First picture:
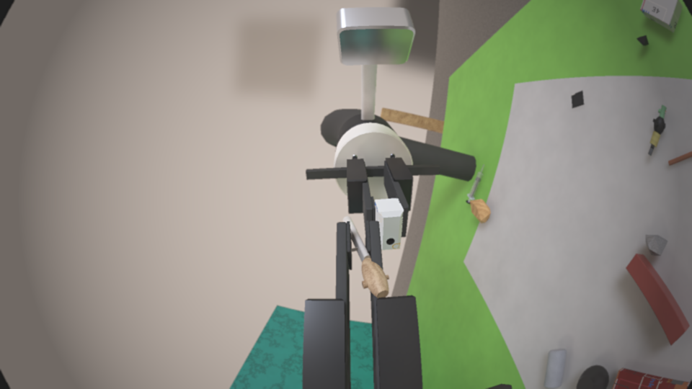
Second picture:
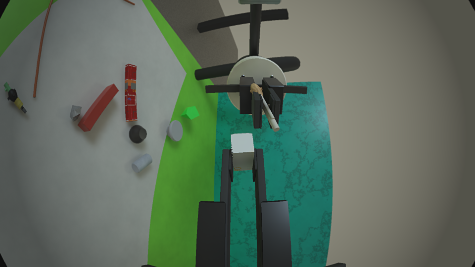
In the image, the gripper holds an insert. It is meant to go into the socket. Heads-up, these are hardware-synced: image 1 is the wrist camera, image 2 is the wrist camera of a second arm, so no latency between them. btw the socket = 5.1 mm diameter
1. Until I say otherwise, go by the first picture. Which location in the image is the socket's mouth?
x=390, y=241

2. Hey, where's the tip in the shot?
x=346, y=219

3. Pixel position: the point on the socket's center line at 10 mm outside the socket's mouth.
x=394, y=252

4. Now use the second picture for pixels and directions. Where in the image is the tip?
x=276, y=129

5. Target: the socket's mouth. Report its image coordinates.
x=241, y=146

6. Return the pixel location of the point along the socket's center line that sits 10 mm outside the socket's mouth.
x=240, y=135

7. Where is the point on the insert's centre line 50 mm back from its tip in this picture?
x=253, y=86

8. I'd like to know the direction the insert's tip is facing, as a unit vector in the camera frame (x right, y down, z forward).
[0.26, 0.78, -0.57]

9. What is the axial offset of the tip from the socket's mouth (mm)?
0.8 mm

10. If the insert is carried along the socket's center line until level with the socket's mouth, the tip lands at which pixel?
x=276, y=130

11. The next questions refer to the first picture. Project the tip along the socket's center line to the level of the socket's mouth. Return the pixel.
x=346, y=218

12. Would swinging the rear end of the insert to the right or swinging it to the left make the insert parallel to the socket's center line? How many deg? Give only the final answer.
Left, 12°

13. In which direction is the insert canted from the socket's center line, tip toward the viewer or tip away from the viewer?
Toward

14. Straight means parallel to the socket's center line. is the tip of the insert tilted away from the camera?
no

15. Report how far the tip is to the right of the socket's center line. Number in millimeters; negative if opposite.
-20.9

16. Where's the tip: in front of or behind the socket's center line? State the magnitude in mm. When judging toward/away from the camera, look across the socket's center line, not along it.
In front, 21.9 mm

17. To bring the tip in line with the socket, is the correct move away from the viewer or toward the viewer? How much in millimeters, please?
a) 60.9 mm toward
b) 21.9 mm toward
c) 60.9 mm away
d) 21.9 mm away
d

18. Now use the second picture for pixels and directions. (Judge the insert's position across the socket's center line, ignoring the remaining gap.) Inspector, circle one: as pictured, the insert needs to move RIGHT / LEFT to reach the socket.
Left

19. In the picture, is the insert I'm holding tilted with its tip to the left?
No

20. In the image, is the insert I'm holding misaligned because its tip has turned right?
Yes
